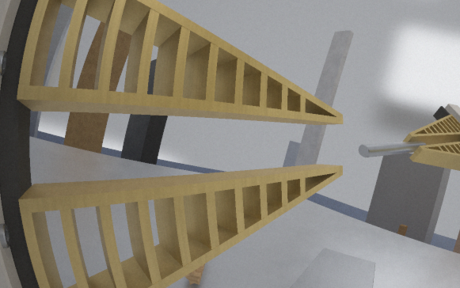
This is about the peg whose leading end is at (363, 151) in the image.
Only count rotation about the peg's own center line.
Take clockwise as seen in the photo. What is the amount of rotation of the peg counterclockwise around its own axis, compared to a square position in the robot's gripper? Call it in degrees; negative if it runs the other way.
25
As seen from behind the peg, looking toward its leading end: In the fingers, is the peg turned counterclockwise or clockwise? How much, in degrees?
Clockwise, 25°
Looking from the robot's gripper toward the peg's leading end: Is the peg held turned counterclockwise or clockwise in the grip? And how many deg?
Clockwise, 25°
